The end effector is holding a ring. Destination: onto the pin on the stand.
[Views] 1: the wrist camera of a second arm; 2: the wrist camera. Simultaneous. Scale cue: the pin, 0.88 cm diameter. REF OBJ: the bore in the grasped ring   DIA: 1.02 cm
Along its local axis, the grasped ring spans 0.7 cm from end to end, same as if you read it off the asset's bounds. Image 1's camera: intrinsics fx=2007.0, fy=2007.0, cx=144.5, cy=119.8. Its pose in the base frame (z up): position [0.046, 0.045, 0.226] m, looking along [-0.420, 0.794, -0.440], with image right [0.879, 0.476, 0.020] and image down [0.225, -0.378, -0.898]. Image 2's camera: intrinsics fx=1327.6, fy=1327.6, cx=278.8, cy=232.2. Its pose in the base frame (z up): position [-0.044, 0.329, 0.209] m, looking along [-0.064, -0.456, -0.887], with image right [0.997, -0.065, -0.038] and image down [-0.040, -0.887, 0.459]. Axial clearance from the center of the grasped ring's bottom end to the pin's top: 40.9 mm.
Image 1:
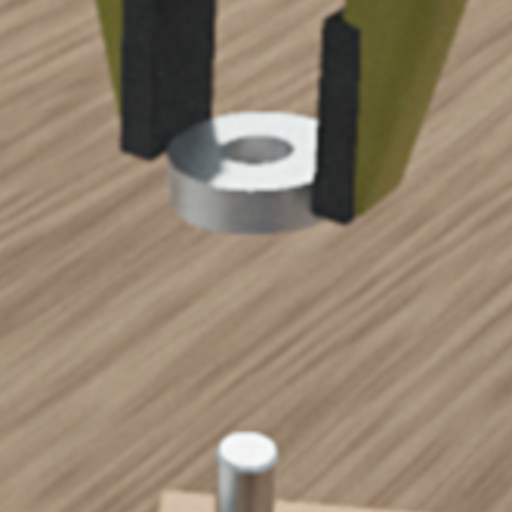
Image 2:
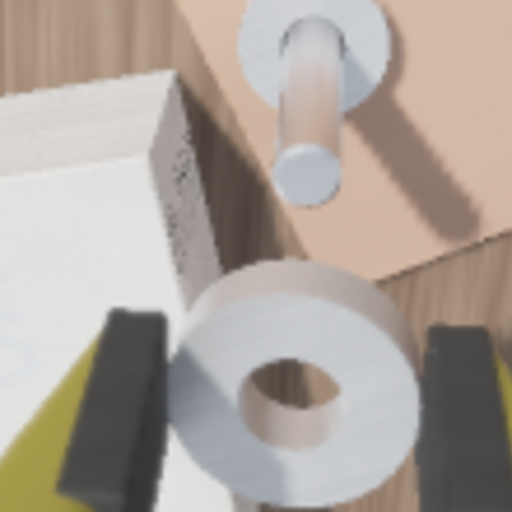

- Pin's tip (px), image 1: (247, 449)
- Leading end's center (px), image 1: (258, 196)
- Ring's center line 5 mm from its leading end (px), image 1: (257, 162)
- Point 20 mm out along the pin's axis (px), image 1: (253, 329)
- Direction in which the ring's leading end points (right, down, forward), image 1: [0.05, 0.91, 0.40]
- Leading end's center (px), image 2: (299, 365)
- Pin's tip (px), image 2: (307, 179)
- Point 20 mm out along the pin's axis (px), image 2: (303, 256)
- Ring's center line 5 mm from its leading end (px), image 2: (293, 394)
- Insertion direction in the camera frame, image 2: [0.04, -0.46, 0.89]
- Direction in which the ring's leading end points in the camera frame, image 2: [0.12, -0.46, 0.88]
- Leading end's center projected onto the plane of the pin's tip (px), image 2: (307, 184)
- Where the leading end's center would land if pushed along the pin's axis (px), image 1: (245, 451)
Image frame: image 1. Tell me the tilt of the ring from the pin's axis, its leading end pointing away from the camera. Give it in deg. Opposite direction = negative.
-2
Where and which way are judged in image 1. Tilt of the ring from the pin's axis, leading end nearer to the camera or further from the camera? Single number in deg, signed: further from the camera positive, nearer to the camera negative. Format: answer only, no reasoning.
-2
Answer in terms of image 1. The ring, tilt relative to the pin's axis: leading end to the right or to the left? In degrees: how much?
Right, 4 deg
